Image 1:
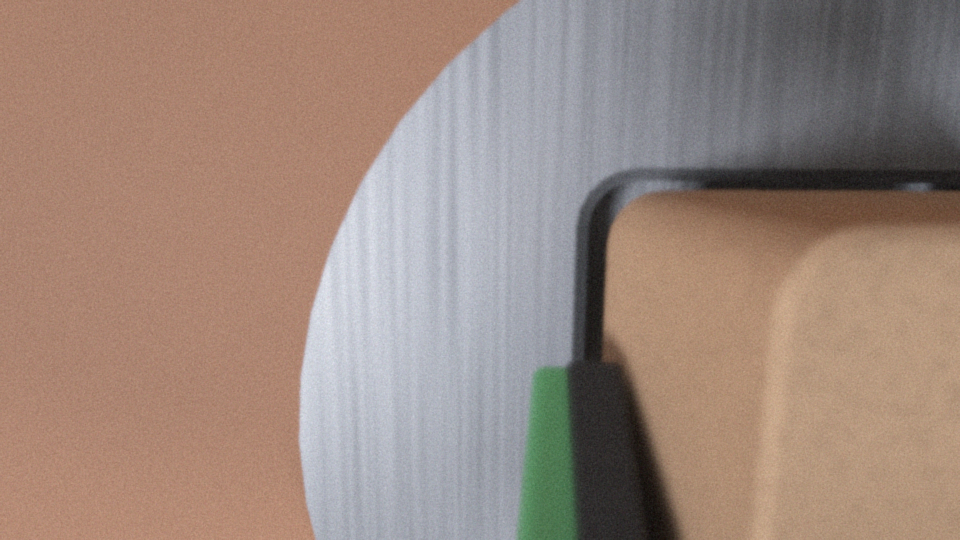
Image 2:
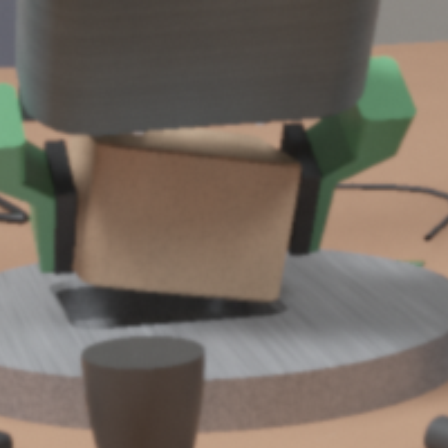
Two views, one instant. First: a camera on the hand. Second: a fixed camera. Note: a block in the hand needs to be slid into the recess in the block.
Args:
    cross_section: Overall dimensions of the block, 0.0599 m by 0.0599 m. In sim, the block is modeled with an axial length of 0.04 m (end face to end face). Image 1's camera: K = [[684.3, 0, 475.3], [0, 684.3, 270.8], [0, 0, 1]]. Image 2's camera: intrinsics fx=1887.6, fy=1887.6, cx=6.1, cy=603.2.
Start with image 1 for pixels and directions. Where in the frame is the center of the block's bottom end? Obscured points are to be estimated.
(809, 408)
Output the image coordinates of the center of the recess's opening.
(789, 388)
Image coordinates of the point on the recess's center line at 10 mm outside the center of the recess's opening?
(817, 414)
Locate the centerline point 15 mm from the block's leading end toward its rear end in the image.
(885, 457)
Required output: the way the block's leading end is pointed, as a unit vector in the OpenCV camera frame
[-0.12, -0.18, 0.98]
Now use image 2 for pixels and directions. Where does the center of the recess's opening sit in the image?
(164, 297)
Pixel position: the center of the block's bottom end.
(163, 272)
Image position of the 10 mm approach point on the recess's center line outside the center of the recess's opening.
(163, 264)
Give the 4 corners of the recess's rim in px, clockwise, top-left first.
(52, 283), (239, 268), (286, 312), (80, 329)
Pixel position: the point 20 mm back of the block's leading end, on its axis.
(173, 206)
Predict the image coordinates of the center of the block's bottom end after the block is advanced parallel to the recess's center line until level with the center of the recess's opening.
(163, 297)
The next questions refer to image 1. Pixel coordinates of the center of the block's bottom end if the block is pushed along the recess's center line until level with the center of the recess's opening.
(788, 389)
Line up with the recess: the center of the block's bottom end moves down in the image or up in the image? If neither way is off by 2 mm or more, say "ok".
ok
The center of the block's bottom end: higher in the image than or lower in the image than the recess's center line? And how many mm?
0.2 mm lower
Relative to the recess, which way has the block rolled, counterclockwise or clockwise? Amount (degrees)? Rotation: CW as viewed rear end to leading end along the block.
0°
